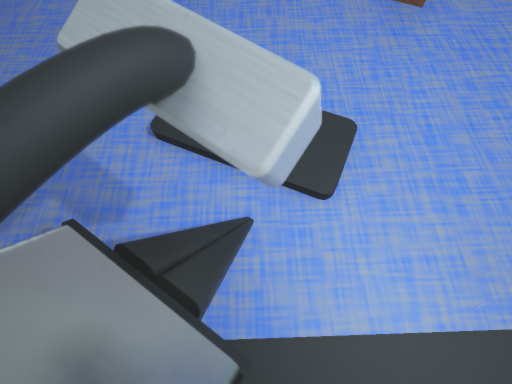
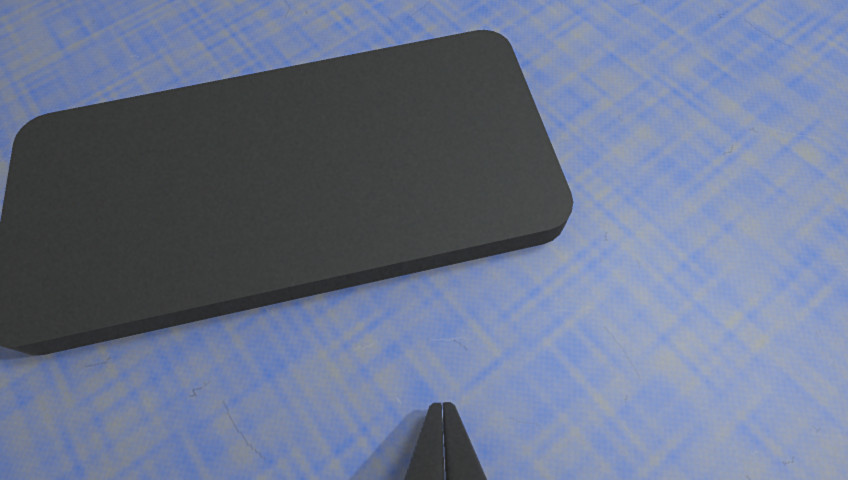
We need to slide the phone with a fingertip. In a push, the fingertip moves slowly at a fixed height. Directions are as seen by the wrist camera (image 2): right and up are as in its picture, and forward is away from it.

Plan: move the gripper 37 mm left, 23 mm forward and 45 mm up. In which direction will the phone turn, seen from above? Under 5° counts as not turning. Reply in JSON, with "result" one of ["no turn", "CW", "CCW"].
{"result": "no turn"}
